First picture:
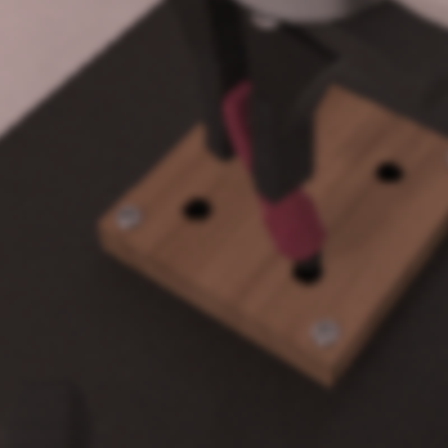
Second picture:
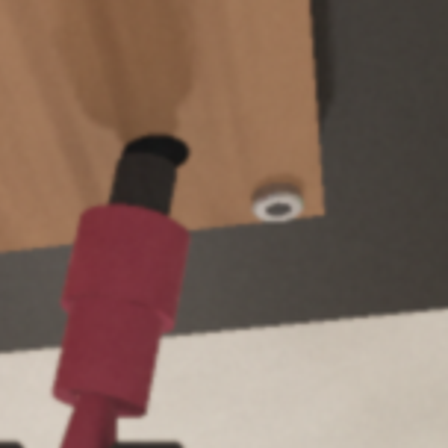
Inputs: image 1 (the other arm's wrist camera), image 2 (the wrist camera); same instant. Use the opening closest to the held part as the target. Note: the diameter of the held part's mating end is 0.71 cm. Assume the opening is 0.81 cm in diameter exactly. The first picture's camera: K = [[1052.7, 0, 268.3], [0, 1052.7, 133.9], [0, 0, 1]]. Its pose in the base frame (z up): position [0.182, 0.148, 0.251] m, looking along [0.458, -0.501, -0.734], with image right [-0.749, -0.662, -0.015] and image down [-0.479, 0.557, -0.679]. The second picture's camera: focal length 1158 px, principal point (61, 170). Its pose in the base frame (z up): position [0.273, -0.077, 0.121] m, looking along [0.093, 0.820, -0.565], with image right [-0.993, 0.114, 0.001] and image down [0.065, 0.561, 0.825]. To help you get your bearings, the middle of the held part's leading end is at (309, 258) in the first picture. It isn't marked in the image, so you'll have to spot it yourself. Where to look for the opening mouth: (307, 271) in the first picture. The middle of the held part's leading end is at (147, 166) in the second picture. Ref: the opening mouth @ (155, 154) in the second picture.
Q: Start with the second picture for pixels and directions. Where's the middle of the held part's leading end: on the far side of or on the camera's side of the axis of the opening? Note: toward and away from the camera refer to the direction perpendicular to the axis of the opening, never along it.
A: Camera's side

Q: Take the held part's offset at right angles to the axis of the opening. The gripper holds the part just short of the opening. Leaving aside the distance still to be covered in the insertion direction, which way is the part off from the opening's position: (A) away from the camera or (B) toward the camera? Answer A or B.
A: B

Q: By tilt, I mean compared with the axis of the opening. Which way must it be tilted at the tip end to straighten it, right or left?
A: left

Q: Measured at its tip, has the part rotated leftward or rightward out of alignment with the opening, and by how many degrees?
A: Rightward, 13.3°

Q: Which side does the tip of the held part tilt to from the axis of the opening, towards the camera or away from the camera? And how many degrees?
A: Towards, 9.3°

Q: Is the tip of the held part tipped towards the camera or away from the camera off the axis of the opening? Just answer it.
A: Towards
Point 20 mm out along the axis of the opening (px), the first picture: (308, 220)
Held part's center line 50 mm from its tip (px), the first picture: (245, 113)
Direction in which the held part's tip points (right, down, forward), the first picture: [0.29, 0.68, 0.67]
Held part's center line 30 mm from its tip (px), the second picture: (94, 423)
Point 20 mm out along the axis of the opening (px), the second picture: (164, 307)
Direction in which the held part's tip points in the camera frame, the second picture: [0.21, -0.89, 0.40]
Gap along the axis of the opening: 2.8 mm
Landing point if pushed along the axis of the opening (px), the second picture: (146, 146)
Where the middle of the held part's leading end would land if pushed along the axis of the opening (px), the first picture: (308, 265)

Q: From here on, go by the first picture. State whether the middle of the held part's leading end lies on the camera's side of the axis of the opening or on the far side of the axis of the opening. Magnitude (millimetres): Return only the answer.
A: Far side, 1.9 mm
